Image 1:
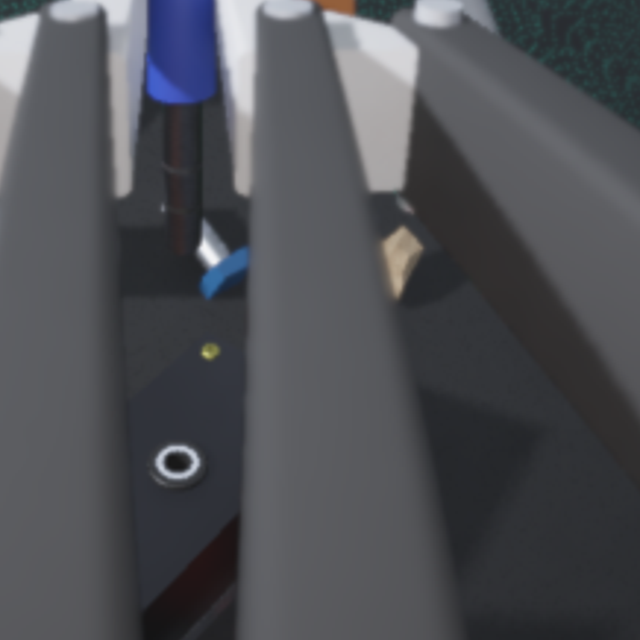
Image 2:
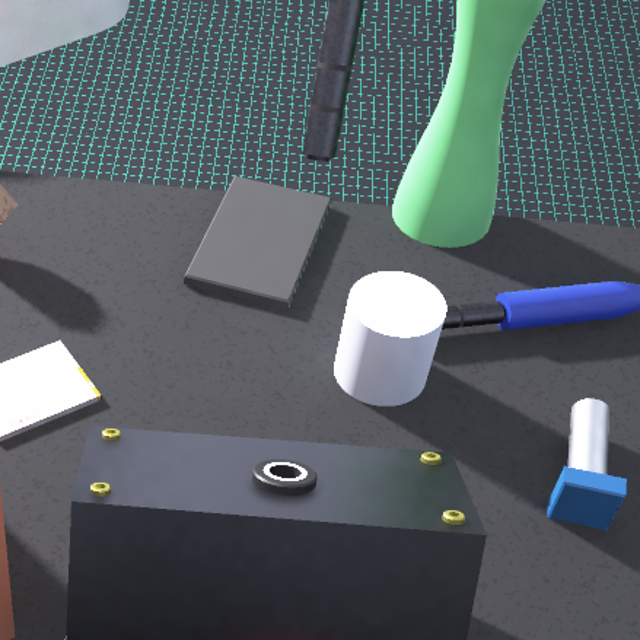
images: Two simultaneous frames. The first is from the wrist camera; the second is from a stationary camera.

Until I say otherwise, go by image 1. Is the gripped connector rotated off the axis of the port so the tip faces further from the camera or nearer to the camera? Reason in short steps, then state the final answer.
If it were straight, the gripped connector would be seen about 49° from end-on
It's seen about 55° from end-on
Its back end leans 55 - 49 = 6° further from the camera, so its tip points nearer to the camera
Final answer: nearer
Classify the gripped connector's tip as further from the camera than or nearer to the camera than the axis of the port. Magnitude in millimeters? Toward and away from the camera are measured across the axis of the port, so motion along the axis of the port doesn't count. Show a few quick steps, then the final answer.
Image 1: tip at [183, 248], port at [177, 462]
Image 2: tip at [317, 159], port at [285, 471]
Let g be the gap along the axis, d the offset away from image 1's camera, and s the offset to the right in image 1
s ≈ 1.4 mm
In image 1 it looks 36.5 mm out along the axis: 0.58 g + 0.82 d - 0.01 s = 36.5
In image 2 it looks 59.6 mm out along the axis: 0.91 g + 0.29 d - 0.3 s = 59.6
Solving: g = 66.8 mm, d = -2.7 mm
Final answer: nearer, 2.7 mm
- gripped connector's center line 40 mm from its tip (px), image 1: [181, 28]
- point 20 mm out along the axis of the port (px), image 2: [295, 384]
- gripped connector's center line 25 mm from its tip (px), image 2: [342, 21]
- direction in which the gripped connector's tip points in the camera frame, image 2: [-0.11, 0.93, 0.34]
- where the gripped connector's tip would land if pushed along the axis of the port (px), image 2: [281, 476]
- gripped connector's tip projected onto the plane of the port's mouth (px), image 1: [184, 470]
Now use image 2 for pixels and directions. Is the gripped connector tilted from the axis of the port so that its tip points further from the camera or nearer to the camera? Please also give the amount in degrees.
nearer, 4°
